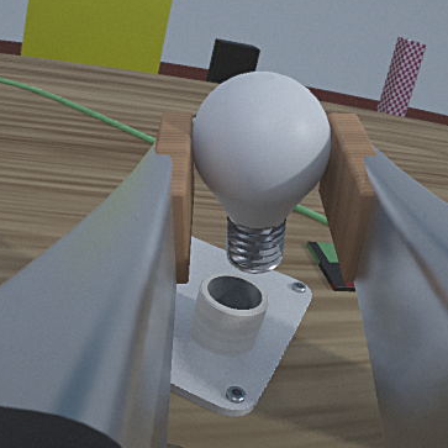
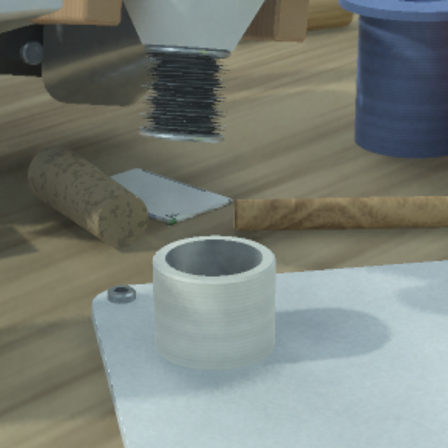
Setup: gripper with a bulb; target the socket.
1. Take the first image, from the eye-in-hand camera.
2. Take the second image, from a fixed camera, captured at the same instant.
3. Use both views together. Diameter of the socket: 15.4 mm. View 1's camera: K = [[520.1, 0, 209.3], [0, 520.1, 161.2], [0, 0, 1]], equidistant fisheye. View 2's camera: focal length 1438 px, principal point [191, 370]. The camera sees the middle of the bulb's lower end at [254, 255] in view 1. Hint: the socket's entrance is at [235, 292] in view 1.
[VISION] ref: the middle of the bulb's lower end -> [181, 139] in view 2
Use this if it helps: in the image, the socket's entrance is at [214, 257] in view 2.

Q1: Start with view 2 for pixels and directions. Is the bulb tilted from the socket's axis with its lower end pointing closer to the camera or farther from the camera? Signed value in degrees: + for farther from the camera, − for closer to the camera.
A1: -15

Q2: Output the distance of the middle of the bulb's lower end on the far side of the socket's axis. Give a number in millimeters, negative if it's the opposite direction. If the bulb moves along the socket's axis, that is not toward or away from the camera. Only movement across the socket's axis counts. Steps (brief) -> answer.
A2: View 2: lower end at [181, 139], socket at [214, 257]
View 1: lower end at [254, 255], socket at [235, 292]
Let g be the gap along the axis, d the offset away from view 2's camera, and s the offset to the right in view 2
s ≈ -4.8 mm
In view 2 it looks 18.4 mm out along the axis: 0.93 g + 0.38 d = 18.4
In view 1 it looks 9.7 mm out along the axis: 0.83 g - 0.52 d + 0.21 s = 9.7
Solving: g = 17.1 mm, d = 6.7 mm
=> 6.7

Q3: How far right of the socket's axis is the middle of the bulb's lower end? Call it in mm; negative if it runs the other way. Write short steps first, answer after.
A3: Lower end at [181, 139], socket at [214, 257]
Gap along the axis ≈ 17.2 mm
Pushed straight in, it lands at [183, 241]
Its miss has a component of 30.3 px left
Scale that way ≈ 6.28 px/mm
Offset = 30.3 / 6.28 = 4.8 mm
=> -4.8
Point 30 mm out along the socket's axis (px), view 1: [263, 194]
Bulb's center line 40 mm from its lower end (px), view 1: [263, 103]
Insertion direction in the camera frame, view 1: [-0.21, 0.91, 0.35]
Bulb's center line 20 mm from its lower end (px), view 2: [190, 7]
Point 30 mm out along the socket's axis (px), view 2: [212, 68]
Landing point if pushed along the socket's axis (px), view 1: [237, 310]

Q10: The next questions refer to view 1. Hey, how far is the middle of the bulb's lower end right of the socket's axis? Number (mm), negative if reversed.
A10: 2.0

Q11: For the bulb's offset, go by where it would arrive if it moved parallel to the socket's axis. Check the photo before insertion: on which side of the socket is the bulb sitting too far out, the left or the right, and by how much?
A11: The right, 2.0 mm

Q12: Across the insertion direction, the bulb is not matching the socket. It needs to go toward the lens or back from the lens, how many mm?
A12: Back from the lens, 8.1 mm.

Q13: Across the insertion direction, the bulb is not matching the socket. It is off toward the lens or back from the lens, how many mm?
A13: Toward the lens, 8.1 mm.
